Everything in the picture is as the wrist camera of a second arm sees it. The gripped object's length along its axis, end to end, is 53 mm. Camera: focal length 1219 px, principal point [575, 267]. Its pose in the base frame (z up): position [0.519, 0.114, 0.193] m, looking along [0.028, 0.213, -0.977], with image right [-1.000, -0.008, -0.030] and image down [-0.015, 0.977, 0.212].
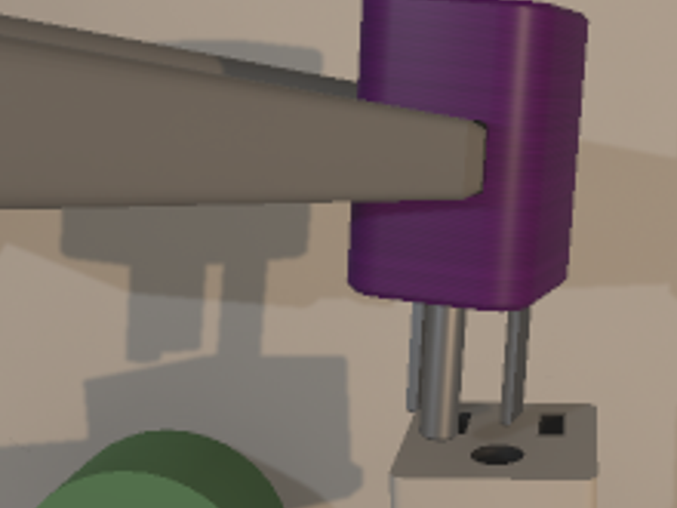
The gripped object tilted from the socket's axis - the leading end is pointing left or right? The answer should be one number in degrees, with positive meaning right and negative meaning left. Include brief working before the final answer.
Leading end at [452, 423]
50 mm back along its center line: [480, 26]
If it were straight, that would be at [446, 24]
The difference has a component of 33.6 px right
At about 8.38 px/mm, that's 33.6 / 8.38 = 4.0 mm
Its tail end leans asin(4.0 / 50) = 5° that way, so its leading end points left
=> -5
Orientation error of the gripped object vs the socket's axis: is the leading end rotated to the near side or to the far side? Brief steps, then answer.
If it were straight, the gripped object would be seen about 70° from end-on
It's seen about 73° from end-on
Its tail end leans 73 - 70 = 3° to the far side, so its leading end points to the near side
=> near side
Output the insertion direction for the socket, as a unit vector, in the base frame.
[0.00, 1.00, -0.01]
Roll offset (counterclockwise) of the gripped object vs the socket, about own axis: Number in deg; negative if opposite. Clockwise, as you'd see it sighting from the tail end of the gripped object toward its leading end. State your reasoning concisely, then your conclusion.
Across its leading end, its midline runs from [400, 416] to [506, 431]
Matched to the socket, that would run from [397, 419] to [508, 428]
So it's rolled about 11° clockwise
=> -11
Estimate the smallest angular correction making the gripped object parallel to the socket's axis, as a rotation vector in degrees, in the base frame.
[-4, 0, 4]
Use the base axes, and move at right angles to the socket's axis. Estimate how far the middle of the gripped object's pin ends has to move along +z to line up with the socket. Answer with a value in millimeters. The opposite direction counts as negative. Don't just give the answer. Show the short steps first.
Move right ≈ 6.1 mm, along [-0.99, 0.00, -0.11]
Move to the far side ≈ -0.3 mm, along [0.11, -0.01, -0.99]
z: 6.1 × -0.11 + -0.3 × -0.99 = -0.4 mm
=> -0.4
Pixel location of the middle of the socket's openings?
[501, 437]
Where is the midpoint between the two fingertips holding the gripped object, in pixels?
[496, 149]
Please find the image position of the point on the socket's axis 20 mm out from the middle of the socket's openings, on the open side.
[500, 286]
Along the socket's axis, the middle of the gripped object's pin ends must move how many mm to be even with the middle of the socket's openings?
1.9 mm
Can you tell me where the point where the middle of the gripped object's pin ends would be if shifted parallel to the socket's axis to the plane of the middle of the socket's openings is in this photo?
[453, 437]
